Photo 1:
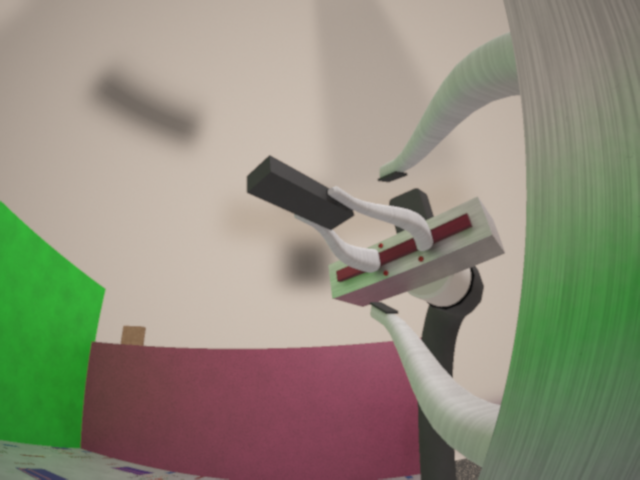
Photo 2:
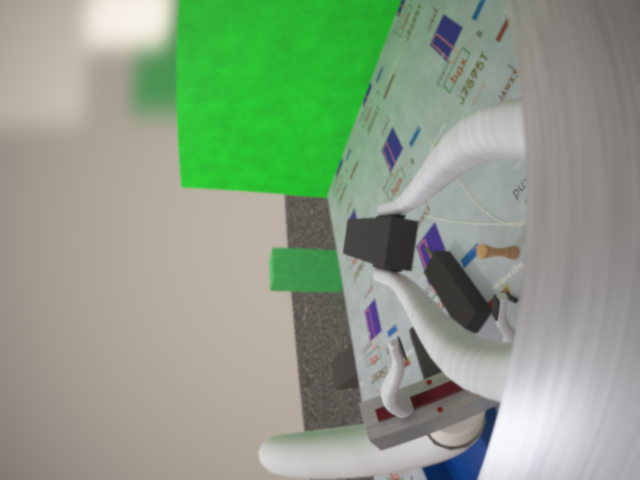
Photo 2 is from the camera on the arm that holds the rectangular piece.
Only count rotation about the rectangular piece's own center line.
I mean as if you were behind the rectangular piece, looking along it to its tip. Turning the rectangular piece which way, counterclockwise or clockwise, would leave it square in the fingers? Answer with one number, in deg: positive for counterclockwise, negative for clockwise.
4
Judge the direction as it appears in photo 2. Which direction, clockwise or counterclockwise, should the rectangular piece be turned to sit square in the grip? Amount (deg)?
4° counterclockwise
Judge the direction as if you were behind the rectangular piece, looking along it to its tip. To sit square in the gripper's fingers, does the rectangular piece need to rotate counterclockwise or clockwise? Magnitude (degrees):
4° counterclockwise
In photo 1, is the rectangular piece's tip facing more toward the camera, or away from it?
toward
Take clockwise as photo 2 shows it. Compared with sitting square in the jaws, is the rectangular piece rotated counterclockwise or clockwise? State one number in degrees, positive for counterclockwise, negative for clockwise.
-4
